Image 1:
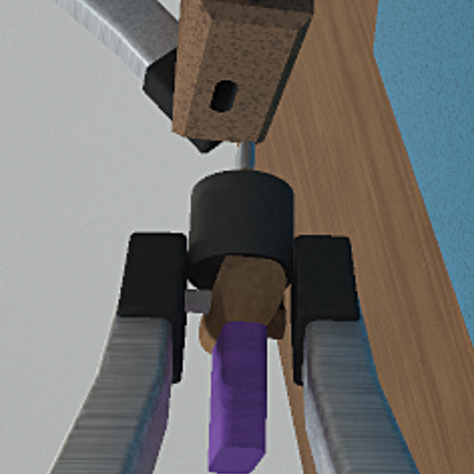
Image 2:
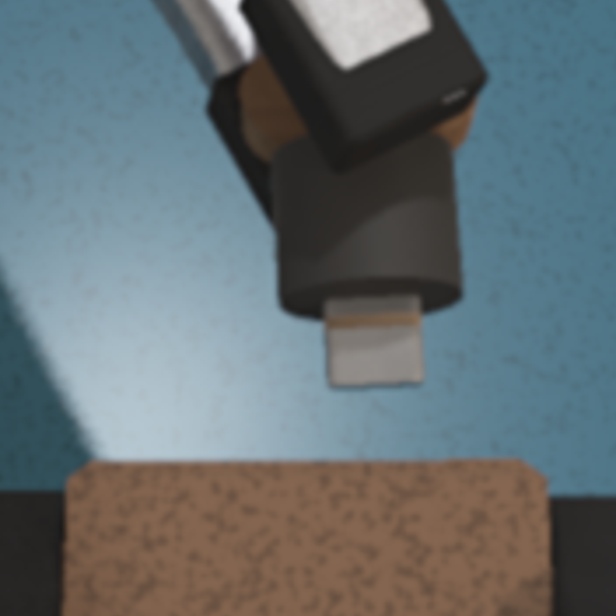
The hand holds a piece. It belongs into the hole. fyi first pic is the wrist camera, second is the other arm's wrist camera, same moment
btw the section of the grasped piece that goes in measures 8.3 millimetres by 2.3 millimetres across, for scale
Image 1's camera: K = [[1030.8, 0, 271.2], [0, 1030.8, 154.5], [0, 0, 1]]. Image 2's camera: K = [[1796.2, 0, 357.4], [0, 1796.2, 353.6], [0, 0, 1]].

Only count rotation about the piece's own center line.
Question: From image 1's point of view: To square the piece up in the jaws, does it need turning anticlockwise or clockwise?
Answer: Anticlockwise
